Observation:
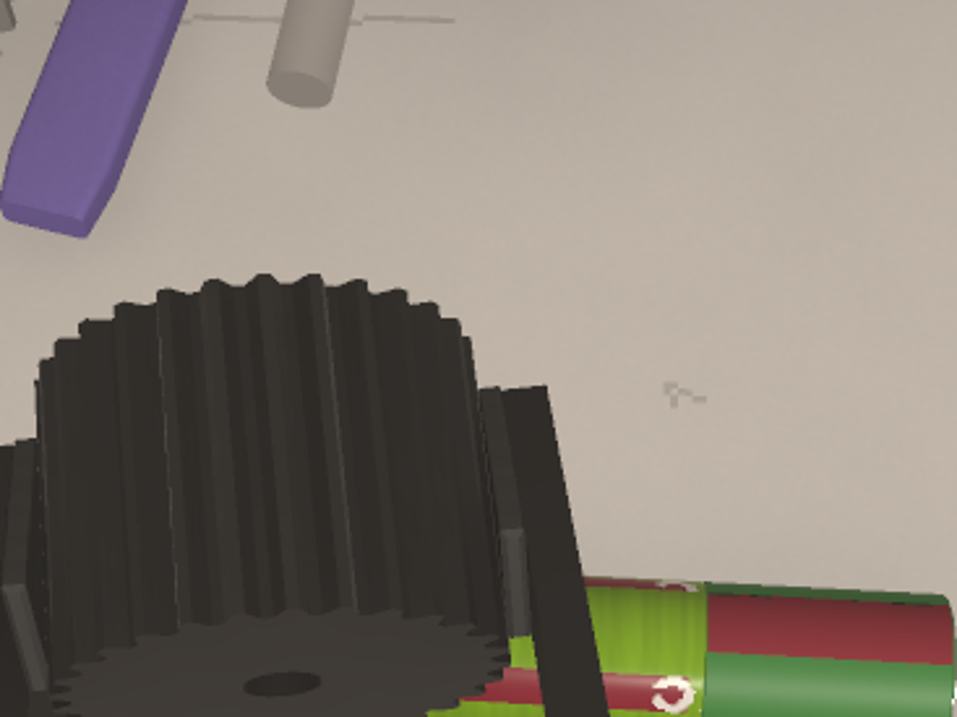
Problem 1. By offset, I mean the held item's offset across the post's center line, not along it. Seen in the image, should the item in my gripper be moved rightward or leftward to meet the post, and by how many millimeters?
Leftward, 1.8 mm

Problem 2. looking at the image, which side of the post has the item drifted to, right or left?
right

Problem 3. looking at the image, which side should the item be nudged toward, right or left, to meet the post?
left

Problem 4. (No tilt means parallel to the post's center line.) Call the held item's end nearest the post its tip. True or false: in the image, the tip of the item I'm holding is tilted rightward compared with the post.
False

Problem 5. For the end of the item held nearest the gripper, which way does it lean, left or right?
right

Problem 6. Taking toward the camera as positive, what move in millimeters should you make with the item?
-3.2 mm

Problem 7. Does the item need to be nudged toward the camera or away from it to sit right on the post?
Away from it
